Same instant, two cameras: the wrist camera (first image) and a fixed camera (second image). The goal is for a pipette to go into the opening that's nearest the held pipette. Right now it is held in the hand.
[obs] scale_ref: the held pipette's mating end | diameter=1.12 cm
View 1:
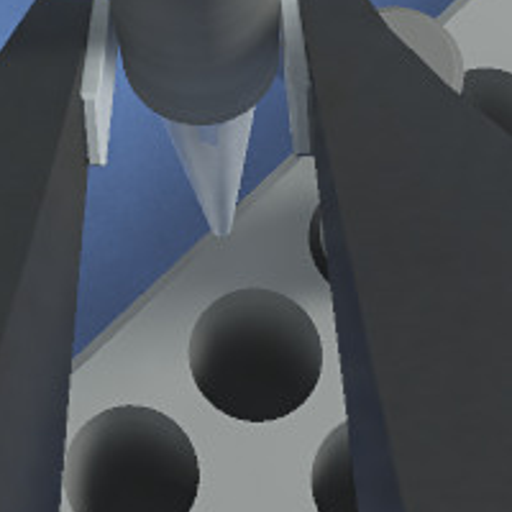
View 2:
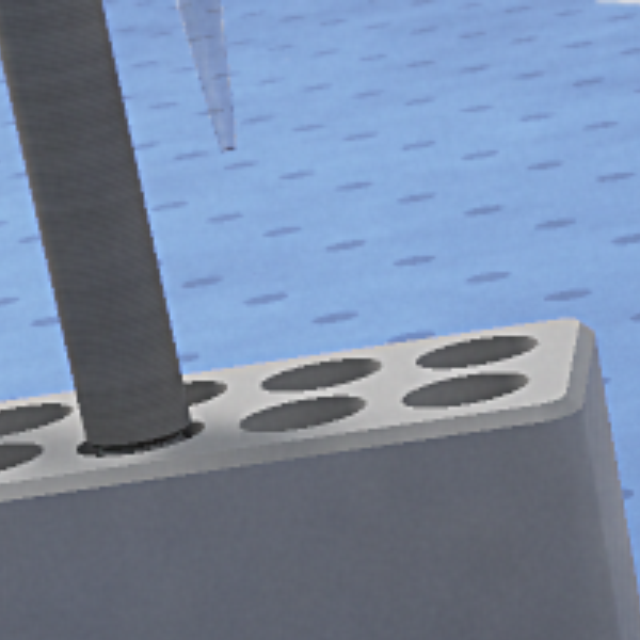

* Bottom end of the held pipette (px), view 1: (221, 227)
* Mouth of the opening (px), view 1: (255, 354)
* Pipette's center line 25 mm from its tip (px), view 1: (212, 154)
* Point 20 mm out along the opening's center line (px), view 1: (252, 313)
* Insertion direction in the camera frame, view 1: [0.12, 0.47, 0.88]
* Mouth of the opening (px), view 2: (302, 413)
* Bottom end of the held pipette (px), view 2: (228, 149)
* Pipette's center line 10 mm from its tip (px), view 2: (212, 70)
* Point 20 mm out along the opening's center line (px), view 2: (273, 265)
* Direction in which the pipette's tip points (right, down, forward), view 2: [0.15, 0.93, 0.34]
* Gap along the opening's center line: 37 mm
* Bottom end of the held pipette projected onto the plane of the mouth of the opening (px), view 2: (285, 427)
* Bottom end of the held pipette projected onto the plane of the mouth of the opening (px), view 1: (231, 311)

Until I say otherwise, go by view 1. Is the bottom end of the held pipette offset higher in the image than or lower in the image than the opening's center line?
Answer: Higher

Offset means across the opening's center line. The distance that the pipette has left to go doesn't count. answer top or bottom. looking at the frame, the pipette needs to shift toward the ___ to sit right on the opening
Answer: bottom

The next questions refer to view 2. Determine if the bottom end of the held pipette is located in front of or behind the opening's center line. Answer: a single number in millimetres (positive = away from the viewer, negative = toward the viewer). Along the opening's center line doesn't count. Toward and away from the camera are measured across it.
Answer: -6

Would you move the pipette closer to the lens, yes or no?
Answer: No
